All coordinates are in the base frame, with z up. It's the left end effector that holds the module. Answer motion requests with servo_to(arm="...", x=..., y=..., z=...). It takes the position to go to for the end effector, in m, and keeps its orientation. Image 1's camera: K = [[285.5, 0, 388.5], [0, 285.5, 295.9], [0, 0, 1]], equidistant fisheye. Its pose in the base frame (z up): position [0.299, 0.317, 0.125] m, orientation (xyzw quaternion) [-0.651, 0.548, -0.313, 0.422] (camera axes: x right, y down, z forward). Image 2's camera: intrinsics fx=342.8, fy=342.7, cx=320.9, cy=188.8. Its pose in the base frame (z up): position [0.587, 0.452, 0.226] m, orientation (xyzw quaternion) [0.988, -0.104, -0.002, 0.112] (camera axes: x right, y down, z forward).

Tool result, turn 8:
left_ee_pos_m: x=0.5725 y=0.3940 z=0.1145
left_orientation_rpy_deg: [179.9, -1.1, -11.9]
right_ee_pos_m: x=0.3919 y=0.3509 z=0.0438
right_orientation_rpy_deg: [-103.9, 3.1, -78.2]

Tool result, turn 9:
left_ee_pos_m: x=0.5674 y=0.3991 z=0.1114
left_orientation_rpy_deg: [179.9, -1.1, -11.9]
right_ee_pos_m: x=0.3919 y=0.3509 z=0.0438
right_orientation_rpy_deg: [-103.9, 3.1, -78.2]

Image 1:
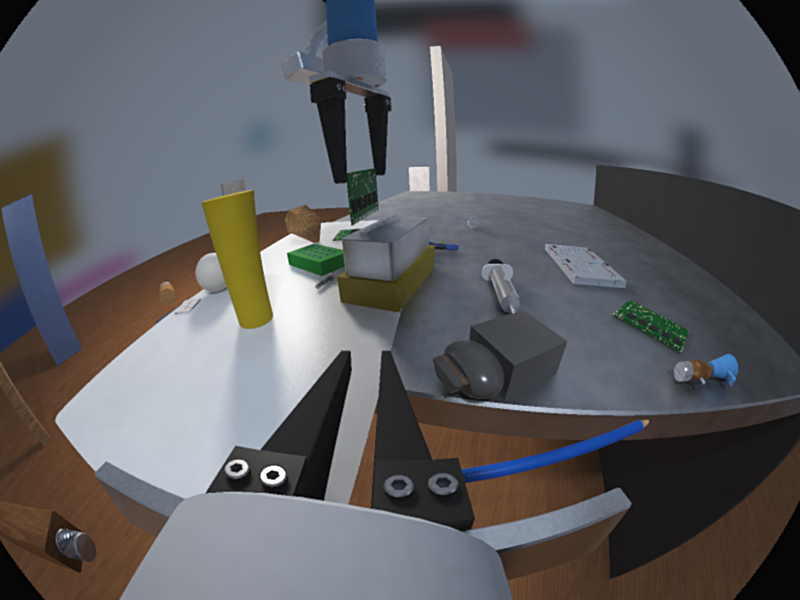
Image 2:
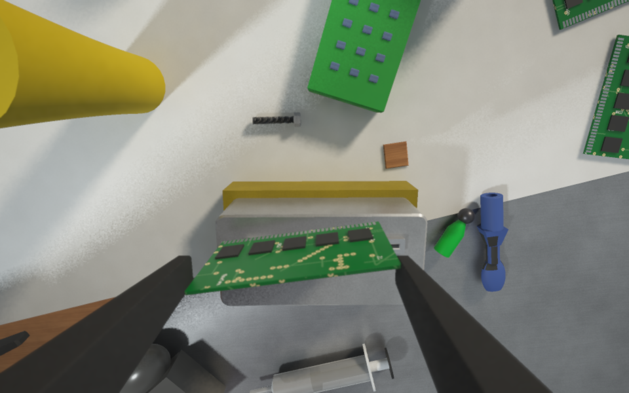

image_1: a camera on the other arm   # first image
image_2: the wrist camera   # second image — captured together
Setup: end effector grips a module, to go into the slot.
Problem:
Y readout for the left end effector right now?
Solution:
0.3991
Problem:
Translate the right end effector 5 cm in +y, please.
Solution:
servo_to(arm="right", x=0.3919, y=0.4009, z=0.0438)
